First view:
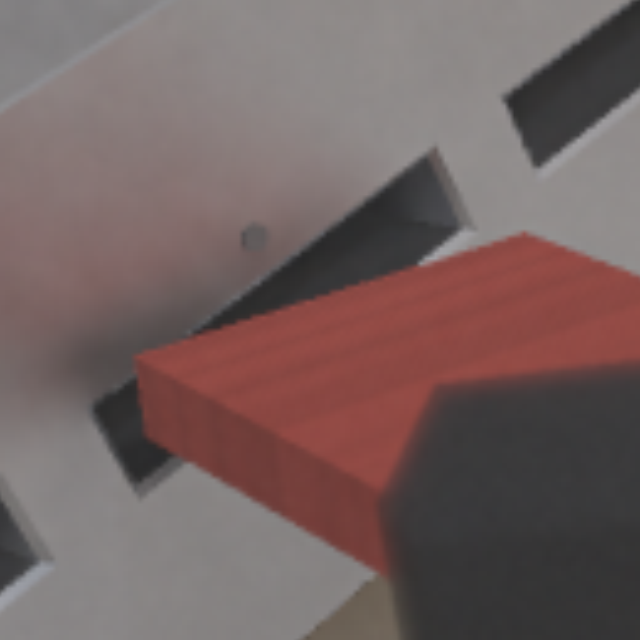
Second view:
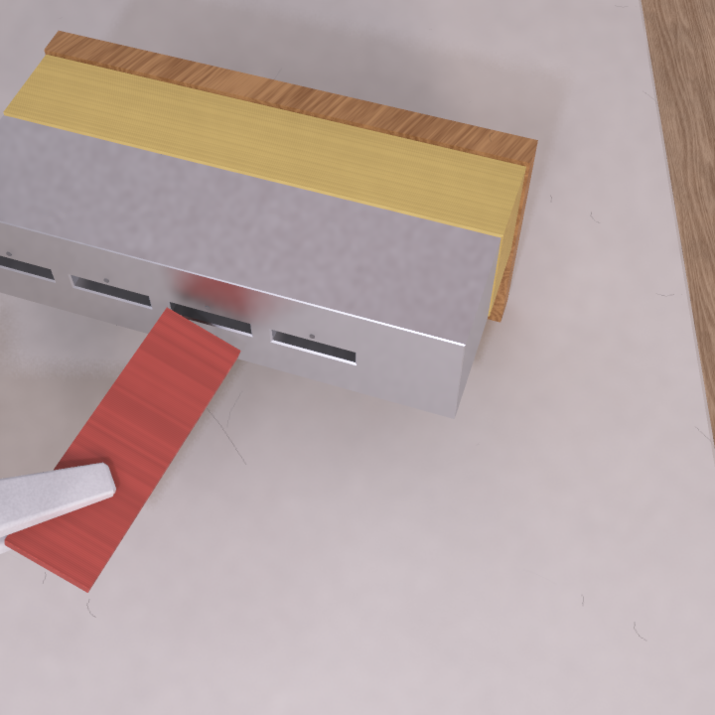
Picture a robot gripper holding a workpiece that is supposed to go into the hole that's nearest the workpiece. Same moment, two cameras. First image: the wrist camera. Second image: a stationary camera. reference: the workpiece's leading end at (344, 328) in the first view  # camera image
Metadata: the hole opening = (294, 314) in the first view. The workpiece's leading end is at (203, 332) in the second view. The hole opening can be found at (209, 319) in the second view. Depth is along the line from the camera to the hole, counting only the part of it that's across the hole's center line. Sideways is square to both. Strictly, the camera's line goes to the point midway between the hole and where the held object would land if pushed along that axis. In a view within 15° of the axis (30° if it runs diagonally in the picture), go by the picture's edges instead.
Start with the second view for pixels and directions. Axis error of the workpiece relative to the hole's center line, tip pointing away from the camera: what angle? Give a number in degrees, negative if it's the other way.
-5

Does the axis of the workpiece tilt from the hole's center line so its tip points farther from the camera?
No
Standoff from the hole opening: 6 mm
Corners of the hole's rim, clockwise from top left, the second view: (168, 302), (249, 324), (251, 335), (171, 313)

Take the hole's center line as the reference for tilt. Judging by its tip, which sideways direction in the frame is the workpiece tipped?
Right
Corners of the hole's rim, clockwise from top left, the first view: (97, 410), (433, 156), (468, 229), (142, 487)
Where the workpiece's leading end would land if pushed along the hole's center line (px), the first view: (294, 317)
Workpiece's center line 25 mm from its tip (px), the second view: (166, 386)
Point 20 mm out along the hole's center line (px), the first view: (469, 353)
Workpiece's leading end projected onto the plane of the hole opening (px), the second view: (209, 319)

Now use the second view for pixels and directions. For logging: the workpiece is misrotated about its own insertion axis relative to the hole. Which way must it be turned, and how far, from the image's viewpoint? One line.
counterclockwise 18 degrees
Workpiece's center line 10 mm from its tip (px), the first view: (419, 364)

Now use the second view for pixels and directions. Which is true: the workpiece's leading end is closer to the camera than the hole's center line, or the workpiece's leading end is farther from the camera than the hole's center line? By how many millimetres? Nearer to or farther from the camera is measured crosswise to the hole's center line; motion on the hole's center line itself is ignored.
0 mm

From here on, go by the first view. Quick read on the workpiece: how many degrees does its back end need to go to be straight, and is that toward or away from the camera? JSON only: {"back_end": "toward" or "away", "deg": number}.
{"back_end": "away", "deg": 4}

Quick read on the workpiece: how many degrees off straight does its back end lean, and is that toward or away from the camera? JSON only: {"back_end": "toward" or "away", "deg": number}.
{"back_end": "toward", "deg": 4}
